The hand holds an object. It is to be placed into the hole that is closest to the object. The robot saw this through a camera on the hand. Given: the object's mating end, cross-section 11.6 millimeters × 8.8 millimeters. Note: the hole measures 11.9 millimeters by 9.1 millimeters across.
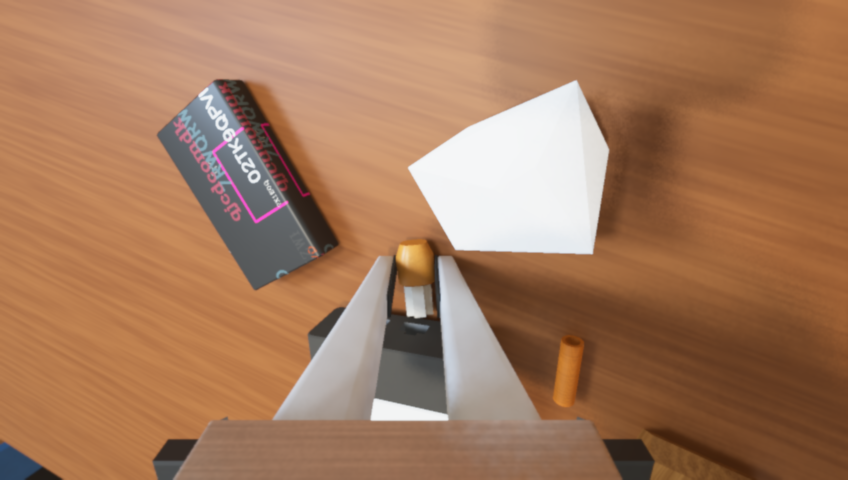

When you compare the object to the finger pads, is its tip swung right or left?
Right
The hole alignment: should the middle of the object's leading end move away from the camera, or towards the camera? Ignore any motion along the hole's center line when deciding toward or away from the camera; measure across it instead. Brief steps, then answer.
Tip at [420, 312], hole at [414, 328]
Gap along the axis ≈ 4.4 mm
Pushed straight in, it lands at [420, 321]
Its miss has a component of 6.7 px away from the camera
Scale that way ≈ 1.15 px/mm
Offset = 6.7 / 1.15 = 5.8 mm
So: Towards
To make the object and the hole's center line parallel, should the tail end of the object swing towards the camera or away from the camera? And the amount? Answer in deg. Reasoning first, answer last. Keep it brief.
If it were straight, the object would be seen about 61° from end-on
It's seen about 65° from end-on
Its tail end leans 65 - 61 = 4° away from the camera, so its tip points towards the camera
So: Towards, 4°
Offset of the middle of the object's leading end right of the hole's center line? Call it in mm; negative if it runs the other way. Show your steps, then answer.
Tip at [420, 312], hole at [414, 328]
Gap along the axis ≈ 4.4 mm
Pushed straight in, it lands at [420, 321]
Its miss has a component of 6.8 px right
Scale that way ≈ 2.23 px/mm
Offset = 6.8 / 2.23 = 3.0 mm
So: +3.0
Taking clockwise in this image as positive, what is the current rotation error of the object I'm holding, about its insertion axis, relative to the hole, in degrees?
-19°
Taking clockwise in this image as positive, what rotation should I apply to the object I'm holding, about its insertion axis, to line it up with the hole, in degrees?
+19°
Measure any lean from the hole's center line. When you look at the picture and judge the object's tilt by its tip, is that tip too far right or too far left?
The tip is too far right.
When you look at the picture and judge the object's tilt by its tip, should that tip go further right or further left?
The tip should go further left.
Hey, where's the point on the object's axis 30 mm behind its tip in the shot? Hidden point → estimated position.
[413, 248]
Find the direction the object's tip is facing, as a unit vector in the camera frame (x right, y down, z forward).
[0.09, 0.96, 0.26]
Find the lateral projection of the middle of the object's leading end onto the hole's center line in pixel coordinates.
[413, 319]
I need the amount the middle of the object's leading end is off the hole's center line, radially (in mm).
6.6 mm
